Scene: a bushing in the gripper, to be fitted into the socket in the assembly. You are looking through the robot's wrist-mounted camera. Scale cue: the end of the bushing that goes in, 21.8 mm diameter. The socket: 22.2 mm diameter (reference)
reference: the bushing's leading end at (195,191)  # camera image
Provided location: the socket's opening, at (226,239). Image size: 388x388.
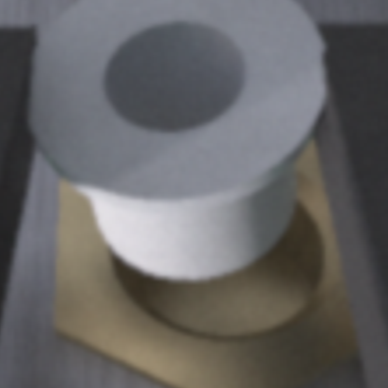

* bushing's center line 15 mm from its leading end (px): (179,104)
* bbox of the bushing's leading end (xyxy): [95, 111, 296, 278]
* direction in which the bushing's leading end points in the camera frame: [0.12, 0.64, 0.76]
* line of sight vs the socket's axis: 37°
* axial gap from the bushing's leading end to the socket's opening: 7.5 mm
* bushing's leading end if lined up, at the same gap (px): (228,197)
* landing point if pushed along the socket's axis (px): (194,233)
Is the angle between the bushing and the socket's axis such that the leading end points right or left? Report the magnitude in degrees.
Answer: right, 6°
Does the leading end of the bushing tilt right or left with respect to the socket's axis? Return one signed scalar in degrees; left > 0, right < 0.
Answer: -6
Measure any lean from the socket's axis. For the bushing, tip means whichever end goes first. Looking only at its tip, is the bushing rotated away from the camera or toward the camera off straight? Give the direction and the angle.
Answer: Away from the camera, 4°
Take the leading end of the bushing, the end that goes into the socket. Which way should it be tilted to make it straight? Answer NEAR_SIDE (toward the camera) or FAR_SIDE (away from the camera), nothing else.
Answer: NEAR_SIDE
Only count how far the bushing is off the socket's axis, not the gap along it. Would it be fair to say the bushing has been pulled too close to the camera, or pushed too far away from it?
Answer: pushed
